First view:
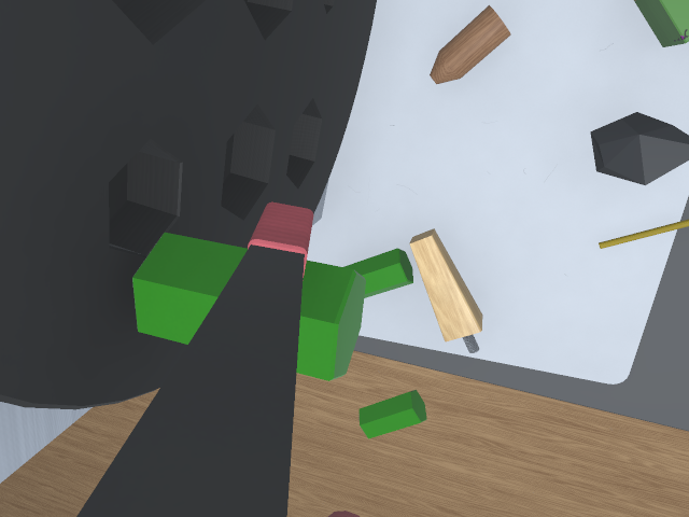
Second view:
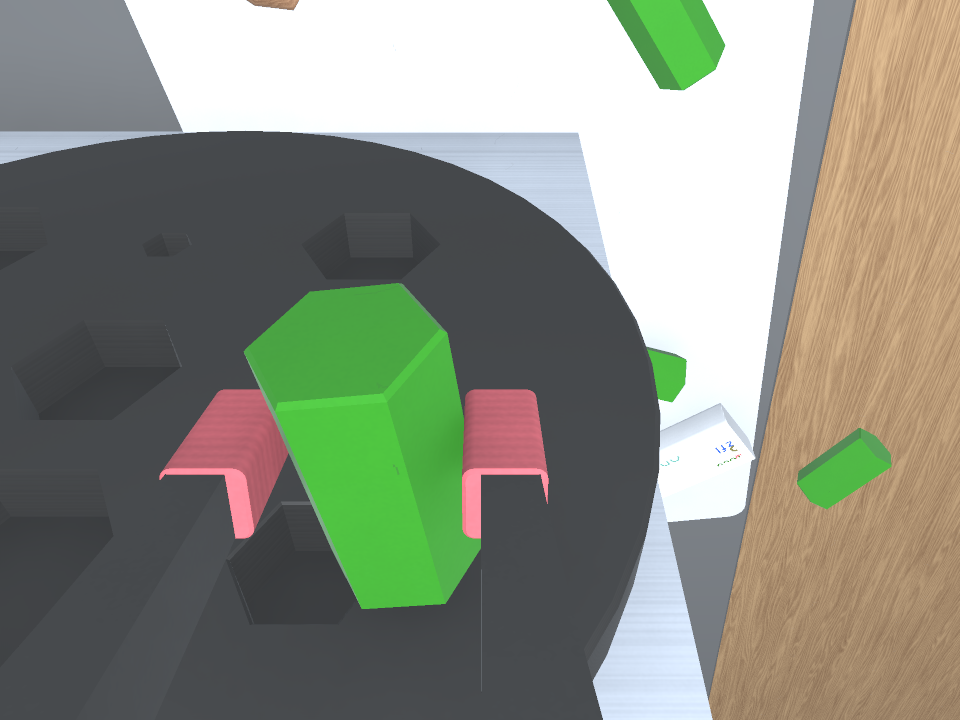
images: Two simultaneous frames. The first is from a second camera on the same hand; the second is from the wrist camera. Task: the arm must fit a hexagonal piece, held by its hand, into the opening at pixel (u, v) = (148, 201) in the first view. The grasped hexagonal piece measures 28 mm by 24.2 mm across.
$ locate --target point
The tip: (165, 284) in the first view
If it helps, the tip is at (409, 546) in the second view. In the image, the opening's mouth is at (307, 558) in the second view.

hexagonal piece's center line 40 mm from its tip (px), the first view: (314, 317)
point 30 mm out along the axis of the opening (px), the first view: (261, 236)
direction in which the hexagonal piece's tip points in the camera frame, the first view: [-0.95, -0.18, 0.24]
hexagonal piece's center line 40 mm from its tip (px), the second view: (358, 385)
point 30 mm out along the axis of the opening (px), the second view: (277, 451)
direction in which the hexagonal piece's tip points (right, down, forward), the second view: [0.12, 0.74, 0.66]
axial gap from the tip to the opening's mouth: 6.9 mm
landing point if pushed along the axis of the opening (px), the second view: (411, 567)
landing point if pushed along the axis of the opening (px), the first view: (142, 275)

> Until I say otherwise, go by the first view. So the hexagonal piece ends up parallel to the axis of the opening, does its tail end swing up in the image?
no

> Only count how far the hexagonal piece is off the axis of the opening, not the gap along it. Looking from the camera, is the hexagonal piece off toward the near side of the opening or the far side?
Far side

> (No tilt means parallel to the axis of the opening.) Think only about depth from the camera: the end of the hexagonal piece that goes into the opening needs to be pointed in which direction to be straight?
Toward the camera

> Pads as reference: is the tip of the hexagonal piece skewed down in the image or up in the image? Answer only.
down

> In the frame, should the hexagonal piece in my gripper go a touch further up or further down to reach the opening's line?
up

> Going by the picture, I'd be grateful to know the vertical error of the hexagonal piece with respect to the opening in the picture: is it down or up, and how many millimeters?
Down, 17.9 mm

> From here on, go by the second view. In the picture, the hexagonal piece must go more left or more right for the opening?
More left

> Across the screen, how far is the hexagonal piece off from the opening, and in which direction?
18.2 mm to the right
